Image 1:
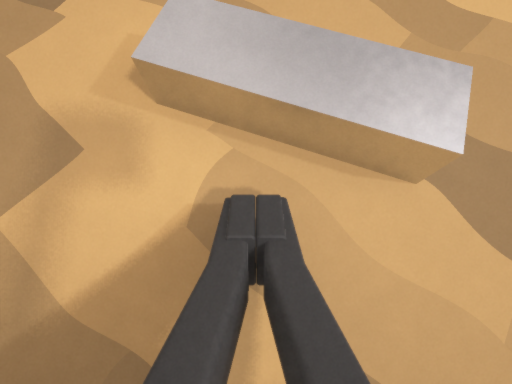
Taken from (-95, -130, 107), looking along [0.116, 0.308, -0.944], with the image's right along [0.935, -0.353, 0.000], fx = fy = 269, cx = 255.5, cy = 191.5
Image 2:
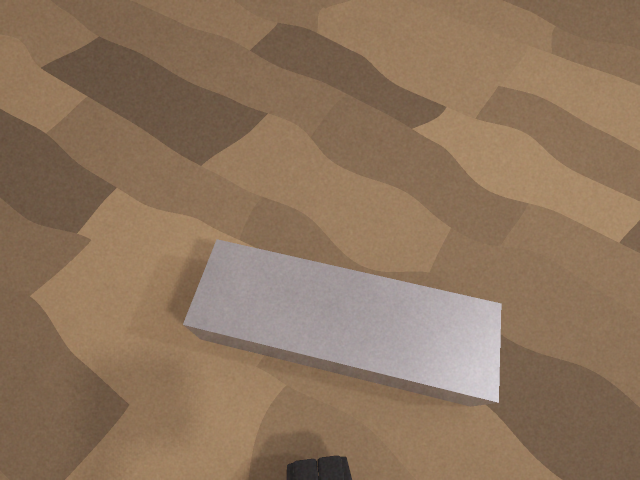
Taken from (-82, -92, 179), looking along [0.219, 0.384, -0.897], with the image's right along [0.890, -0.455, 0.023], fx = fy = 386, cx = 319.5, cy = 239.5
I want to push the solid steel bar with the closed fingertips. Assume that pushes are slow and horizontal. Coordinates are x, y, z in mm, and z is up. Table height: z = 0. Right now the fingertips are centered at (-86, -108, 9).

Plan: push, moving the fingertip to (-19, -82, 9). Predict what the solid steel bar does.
It slides, and turns counterclockwise by about 25° (seen from above).

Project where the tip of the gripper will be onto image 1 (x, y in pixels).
(381, 109)
